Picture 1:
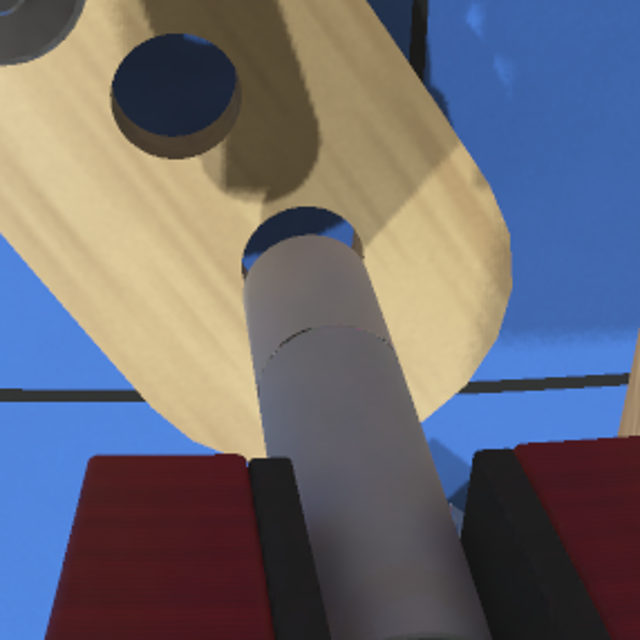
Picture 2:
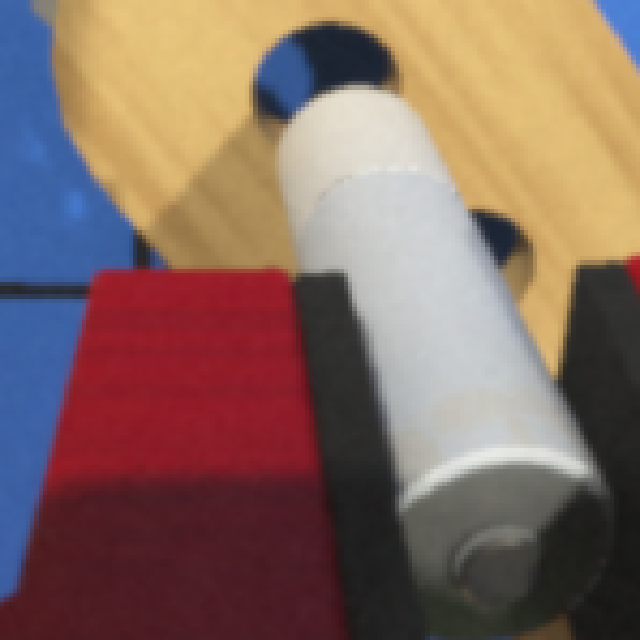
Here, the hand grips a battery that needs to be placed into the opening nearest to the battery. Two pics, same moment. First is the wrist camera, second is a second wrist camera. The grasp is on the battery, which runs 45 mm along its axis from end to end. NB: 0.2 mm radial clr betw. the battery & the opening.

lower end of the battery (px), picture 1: (306, 290)

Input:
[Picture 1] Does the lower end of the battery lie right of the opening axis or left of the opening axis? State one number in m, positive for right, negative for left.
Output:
-0.0004

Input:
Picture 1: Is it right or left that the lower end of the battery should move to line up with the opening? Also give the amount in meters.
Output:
right, 0.0004 m
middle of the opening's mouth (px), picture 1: (303, 263)
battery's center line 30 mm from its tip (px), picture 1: (366, 533)
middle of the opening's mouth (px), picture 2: (327, 93)
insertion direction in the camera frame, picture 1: [0.00, -0.33, 0.94]
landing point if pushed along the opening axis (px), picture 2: (338, 111)

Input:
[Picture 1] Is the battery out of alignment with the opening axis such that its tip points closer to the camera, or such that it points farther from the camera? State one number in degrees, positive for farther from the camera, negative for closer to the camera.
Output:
-3

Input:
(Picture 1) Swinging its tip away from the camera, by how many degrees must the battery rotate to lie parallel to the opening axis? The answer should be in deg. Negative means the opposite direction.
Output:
3
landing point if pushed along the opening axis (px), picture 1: (293, 248)
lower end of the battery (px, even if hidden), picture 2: (353, 158)

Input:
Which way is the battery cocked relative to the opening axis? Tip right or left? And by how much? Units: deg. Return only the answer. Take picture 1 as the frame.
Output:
right, 1°
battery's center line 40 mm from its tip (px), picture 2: (477, 501)
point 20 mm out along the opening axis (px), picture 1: (338, 380)

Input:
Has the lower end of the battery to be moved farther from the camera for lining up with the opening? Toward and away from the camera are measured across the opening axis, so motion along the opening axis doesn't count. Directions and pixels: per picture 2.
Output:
no

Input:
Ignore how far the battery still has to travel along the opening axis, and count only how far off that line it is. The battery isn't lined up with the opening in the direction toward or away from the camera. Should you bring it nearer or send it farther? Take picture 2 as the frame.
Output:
Nearer
